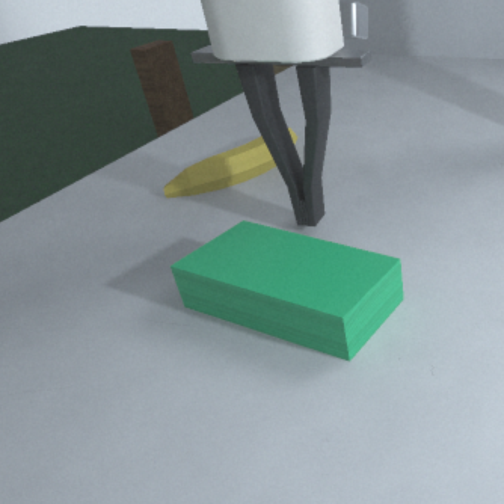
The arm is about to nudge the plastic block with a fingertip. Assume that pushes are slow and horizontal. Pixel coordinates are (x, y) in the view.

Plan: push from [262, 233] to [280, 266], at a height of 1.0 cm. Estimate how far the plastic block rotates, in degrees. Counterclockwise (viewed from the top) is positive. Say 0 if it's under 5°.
15
